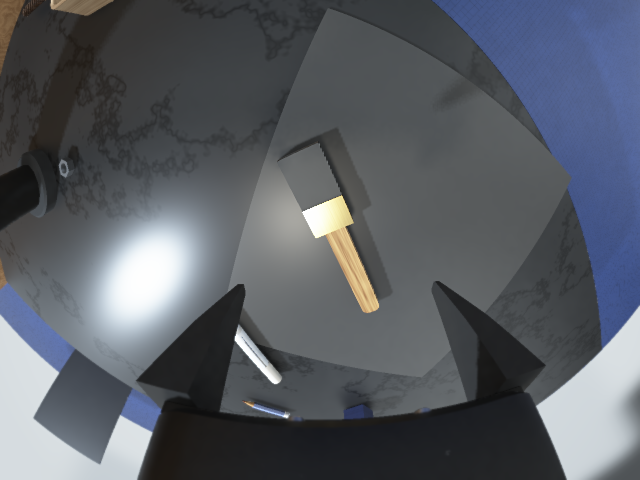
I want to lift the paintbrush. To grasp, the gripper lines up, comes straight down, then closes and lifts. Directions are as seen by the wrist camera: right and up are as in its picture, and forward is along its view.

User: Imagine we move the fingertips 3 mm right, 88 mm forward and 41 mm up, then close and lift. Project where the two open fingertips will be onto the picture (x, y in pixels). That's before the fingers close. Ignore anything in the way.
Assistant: [277, 221] and [394, 221]

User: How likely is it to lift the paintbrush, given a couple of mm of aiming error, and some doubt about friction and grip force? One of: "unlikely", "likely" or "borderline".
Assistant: likely

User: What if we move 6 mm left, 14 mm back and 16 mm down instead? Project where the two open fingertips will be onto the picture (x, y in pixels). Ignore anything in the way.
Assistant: [227, 325] and [431, 322]

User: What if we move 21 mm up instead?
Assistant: [244, 249] and [433, 247]

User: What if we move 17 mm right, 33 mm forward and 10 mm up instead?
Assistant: [284, 263] and [435, 261]

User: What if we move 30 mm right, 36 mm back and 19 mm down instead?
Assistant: [295, 351] and [511, 330]
